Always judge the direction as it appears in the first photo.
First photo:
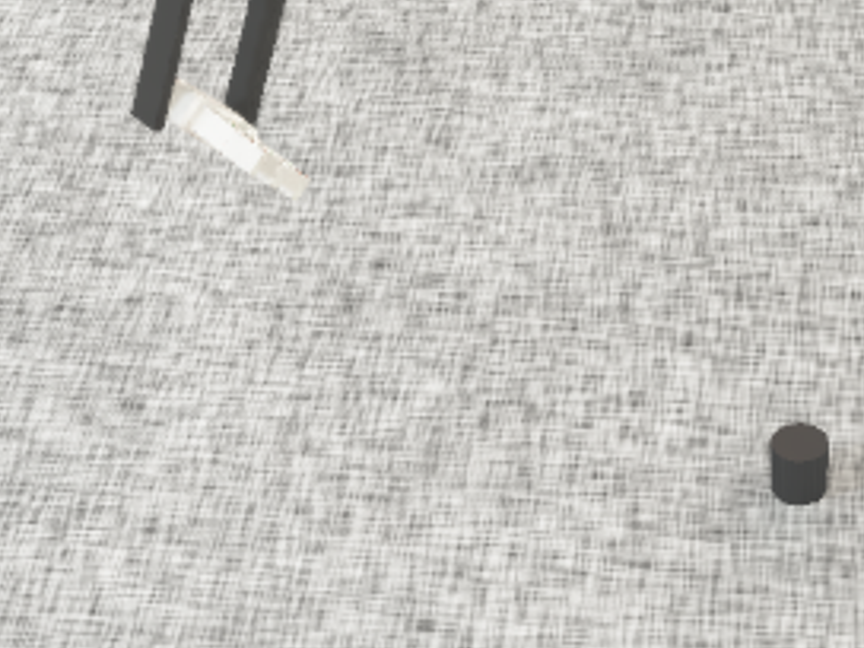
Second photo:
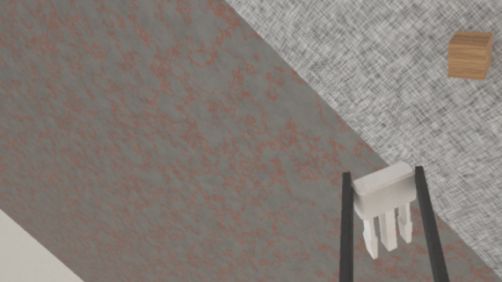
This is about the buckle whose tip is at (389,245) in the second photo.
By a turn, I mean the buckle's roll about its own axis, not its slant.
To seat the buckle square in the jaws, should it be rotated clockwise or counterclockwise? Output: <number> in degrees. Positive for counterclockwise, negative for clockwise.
25
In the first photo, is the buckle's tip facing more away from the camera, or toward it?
toward
